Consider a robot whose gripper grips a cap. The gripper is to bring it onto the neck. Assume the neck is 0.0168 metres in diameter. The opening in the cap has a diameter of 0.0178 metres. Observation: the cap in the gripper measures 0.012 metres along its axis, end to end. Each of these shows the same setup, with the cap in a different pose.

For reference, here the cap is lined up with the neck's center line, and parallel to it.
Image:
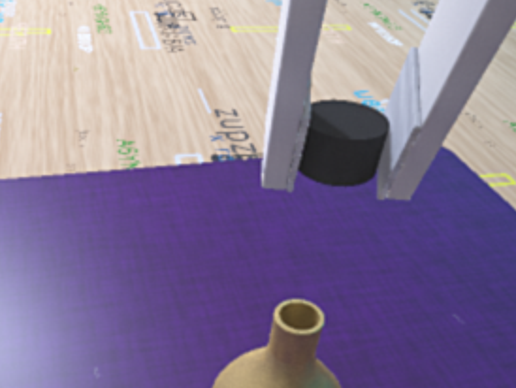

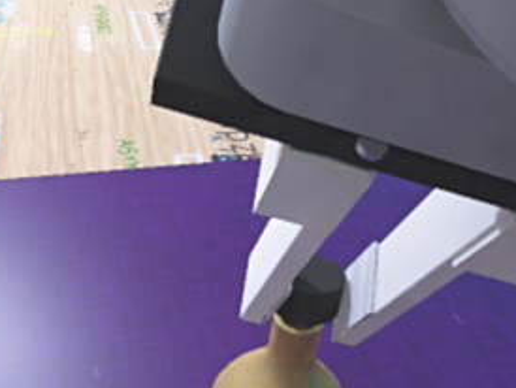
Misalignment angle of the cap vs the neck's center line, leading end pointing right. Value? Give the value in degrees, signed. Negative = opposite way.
3

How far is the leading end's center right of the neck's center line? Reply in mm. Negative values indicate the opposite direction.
0.8

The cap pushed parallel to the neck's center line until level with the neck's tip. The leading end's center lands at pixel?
(299, 327)

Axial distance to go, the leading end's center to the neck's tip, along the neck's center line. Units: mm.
9.4 mm

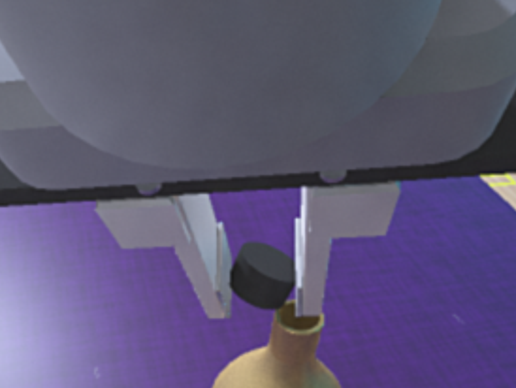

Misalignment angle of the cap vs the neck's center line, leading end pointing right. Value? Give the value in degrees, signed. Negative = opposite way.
-17

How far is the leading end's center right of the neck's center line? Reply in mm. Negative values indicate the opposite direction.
-15.9

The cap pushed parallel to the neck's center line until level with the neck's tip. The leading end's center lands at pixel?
(254, 298)

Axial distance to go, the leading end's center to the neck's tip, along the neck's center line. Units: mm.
3.8 mm

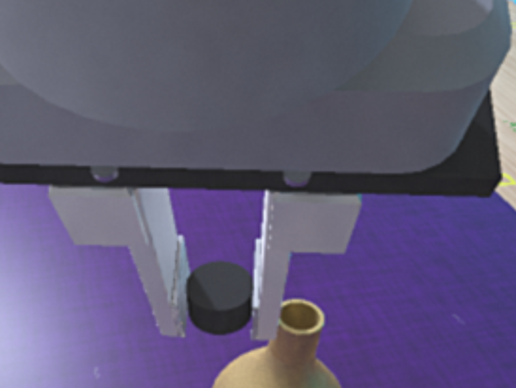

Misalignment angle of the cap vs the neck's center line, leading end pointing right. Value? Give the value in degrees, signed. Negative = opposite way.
4

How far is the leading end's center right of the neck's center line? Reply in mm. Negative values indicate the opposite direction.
-26.2

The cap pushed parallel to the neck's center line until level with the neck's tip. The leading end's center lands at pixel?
(220, 313)

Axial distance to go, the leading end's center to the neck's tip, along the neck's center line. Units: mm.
1.3 mm

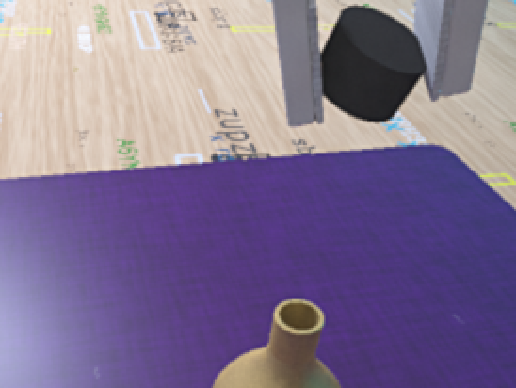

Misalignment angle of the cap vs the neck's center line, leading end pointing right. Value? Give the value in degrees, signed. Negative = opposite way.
-18

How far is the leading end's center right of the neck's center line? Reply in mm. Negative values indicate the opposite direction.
0.7

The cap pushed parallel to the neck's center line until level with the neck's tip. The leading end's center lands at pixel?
(300, 321)

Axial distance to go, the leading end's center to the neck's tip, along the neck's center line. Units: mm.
73.1 mm

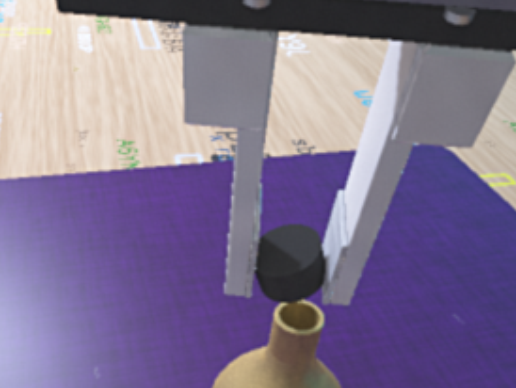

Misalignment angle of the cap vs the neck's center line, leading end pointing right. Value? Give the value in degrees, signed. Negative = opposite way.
19

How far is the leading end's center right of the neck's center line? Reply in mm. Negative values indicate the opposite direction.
-4.6

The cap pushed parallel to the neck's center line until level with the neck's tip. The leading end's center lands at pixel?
(285, 314)

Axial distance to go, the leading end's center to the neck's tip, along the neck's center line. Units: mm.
15.9 mm

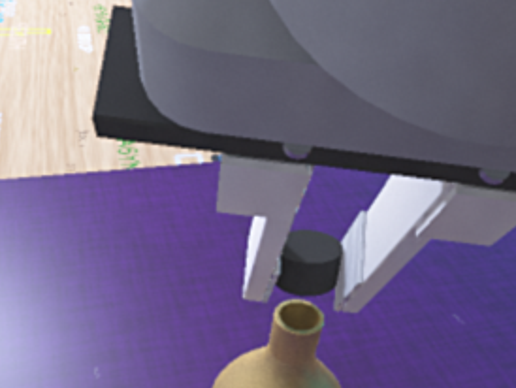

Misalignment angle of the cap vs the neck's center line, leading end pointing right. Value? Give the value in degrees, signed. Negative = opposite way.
5

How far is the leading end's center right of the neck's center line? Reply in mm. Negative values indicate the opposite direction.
-1.2

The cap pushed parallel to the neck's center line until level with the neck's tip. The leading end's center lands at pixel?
(298, 304)

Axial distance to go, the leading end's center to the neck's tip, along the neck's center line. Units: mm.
11.0 mm

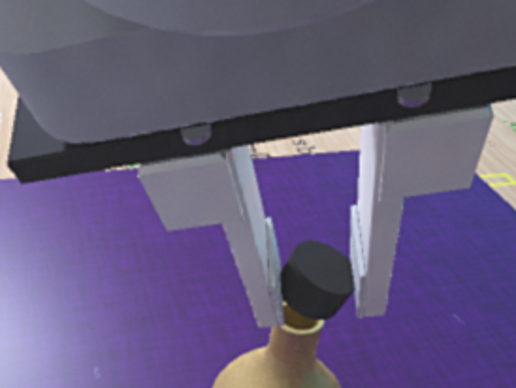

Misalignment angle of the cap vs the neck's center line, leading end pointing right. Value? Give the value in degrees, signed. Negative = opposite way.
-18

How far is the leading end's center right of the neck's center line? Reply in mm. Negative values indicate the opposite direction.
0.8

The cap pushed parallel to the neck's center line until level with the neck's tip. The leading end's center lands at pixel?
(299, 326)

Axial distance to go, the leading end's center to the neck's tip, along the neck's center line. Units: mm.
13.9 mm
